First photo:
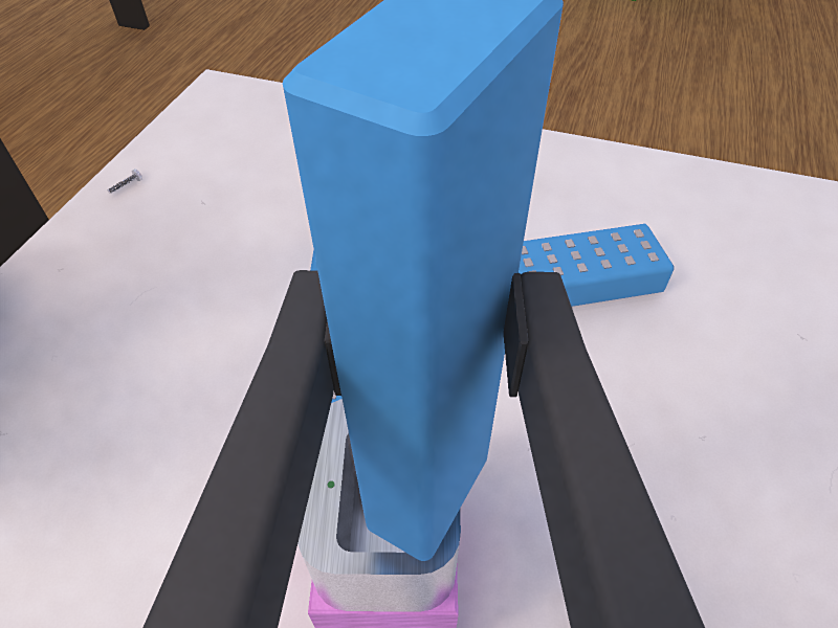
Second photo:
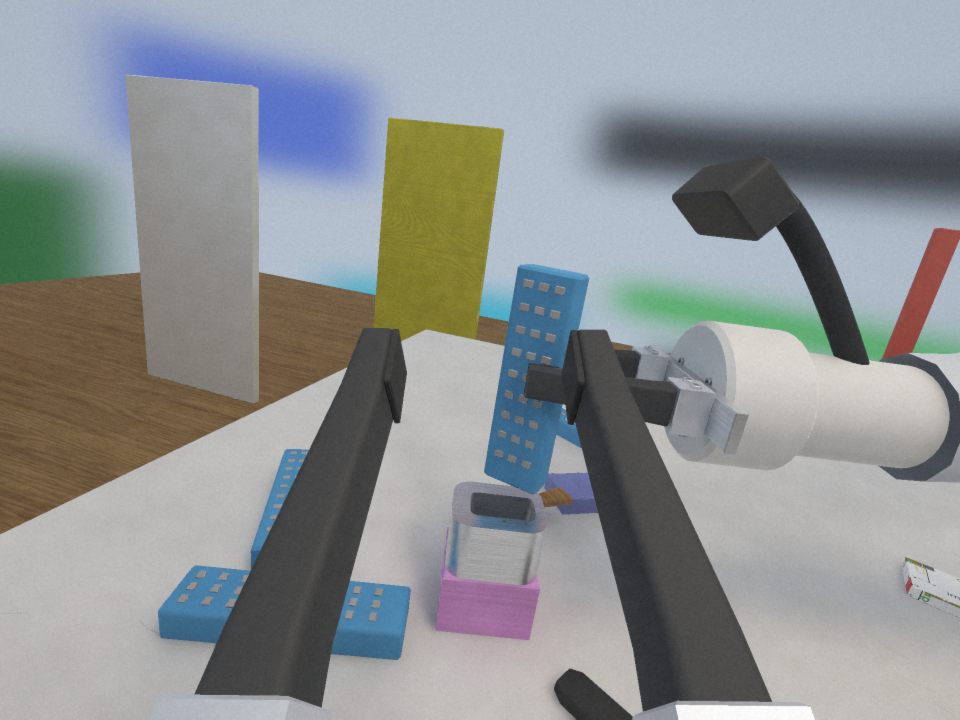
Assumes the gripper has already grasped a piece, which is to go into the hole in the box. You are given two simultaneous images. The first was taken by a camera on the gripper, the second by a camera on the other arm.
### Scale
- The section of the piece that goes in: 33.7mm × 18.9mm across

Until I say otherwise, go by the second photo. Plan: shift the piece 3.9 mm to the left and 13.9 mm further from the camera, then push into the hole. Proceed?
Not yet. That move goes the wrong way. Turn the piece 29 degrees anticlockwise, as seen from its top. Shift the piece 3.9 mm to the left and 13.9 mm nearer to the camera. Then slide it straight in.
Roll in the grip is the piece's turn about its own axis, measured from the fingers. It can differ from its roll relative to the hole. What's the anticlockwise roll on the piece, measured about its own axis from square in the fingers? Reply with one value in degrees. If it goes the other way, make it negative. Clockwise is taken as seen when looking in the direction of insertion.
-29
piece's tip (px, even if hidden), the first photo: x=428, y=490
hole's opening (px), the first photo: x=380, y=485
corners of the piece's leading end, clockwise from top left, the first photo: x=431, y=430, x=483, y=457, x=425, y=558, x=370, y=526
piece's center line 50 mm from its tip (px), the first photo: x=429, y=383
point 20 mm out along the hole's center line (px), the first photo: x=376, y=450
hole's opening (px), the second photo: x=502, y=506
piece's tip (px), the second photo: x=514, y=478
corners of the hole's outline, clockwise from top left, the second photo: x=470, y=491, x=532, y=498, x=537, y=521, x=470, y=514
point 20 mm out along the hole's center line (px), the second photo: x=508, y=474
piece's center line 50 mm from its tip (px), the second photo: x=529, y=399
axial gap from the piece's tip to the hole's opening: 10.3 mm
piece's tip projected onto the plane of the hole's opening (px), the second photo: x=511, y=494
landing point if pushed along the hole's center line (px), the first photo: x=428, y=506
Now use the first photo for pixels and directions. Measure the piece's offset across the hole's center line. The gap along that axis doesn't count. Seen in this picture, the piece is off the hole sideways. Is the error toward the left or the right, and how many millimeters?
Toward the right, 12.6 mm
